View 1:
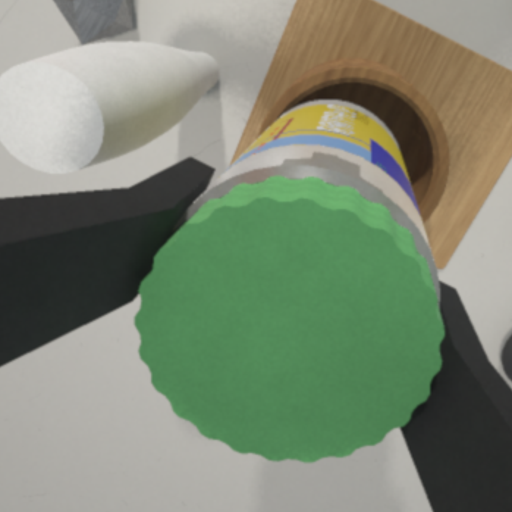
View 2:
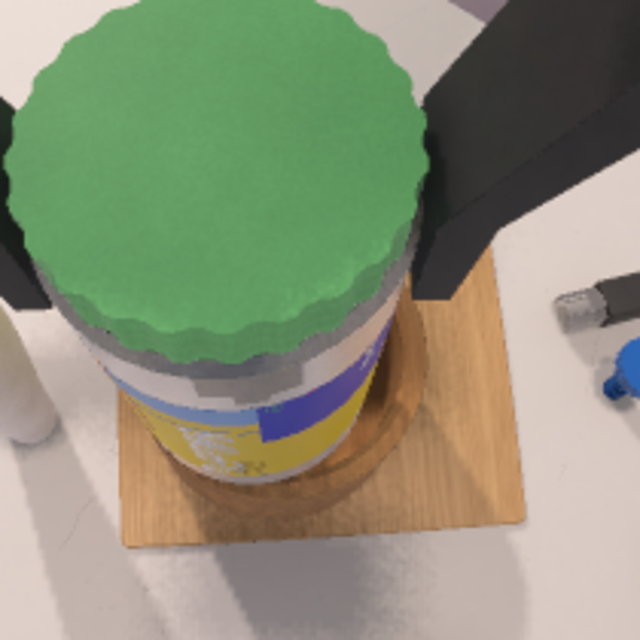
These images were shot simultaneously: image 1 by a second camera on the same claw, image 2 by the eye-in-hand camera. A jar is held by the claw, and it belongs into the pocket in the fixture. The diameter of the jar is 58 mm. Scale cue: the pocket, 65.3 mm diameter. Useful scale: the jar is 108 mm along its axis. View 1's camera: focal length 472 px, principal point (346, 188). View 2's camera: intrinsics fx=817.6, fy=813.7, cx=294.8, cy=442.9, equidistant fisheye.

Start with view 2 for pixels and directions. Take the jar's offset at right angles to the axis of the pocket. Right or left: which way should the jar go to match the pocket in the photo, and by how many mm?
Right, 6.7 mm

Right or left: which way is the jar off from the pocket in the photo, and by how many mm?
Left, 6.7 mm

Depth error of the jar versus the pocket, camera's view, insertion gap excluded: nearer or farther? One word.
nearer

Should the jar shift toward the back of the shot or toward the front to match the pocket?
Toward the back

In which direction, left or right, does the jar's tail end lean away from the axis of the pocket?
left
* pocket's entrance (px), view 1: (352, 166)
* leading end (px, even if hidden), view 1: (329, 173)
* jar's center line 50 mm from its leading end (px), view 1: (318, 220)
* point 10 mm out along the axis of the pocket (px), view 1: (352, 174)
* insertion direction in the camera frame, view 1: [0.00, -0.33, 0.94]
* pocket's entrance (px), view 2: (278, 349)
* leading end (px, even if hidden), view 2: (251, 371)
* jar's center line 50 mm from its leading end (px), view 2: (239, 297)
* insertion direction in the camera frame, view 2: [-0.04, 0.20, 0.98]
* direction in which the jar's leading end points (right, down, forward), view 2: [0.00, 0.20, 0.98]
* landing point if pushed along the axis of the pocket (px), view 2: (251, 372)
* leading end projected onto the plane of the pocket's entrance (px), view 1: (329, 172)
